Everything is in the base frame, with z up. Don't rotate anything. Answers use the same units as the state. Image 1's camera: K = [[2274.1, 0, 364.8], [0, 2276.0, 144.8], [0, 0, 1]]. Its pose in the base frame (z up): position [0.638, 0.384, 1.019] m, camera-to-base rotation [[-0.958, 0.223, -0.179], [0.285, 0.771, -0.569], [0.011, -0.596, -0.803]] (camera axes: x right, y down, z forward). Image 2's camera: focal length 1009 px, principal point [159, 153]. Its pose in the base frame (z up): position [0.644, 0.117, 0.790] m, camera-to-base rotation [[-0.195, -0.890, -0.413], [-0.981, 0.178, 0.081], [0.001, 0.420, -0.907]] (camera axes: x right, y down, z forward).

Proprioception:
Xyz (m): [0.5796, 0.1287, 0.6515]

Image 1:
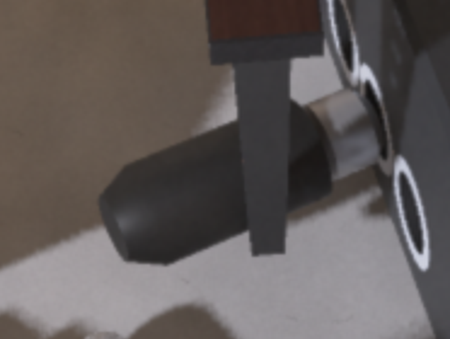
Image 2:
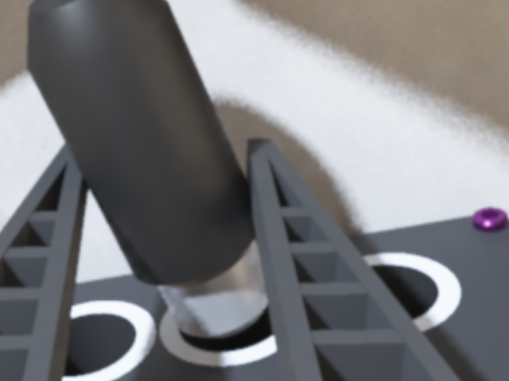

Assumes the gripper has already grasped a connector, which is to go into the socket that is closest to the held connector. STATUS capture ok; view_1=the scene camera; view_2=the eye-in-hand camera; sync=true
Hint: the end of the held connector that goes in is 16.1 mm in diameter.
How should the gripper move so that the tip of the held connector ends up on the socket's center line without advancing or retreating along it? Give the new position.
[0.5796, 0.1286, 0.6513]
